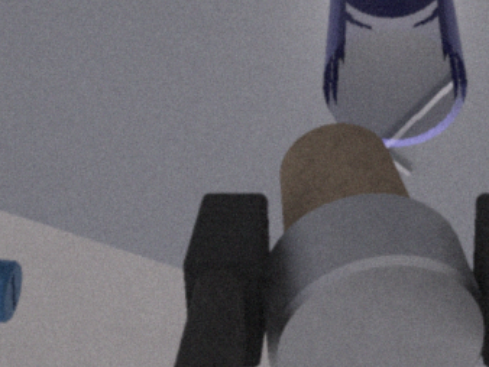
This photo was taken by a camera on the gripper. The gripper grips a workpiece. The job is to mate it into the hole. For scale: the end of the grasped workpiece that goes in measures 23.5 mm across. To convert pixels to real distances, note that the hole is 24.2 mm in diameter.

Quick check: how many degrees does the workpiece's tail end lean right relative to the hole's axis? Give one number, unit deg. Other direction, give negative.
10
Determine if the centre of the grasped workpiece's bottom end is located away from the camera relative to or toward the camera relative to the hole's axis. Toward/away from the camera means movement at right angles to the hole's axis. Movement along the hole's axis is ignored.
away
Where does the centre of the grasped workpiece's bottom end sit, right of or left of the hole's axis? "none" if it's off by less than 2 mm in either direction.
left
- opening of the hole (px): (395,86)
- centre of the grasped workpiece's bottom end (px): (335,170)
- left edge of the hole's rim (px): (331,85)
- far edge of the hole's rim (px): (393,139)
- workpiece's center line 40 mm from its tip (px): (375,324)
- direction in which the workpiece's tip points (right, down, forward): [-0.18, -0.43, 0.88]
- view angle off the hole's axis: 30°
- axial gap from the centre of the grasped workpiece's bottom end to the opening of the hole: 10.1 mm
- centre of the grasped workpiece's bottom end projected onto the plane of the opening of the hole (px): (337,140)
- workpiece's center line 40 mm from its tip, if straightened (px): (327,325)
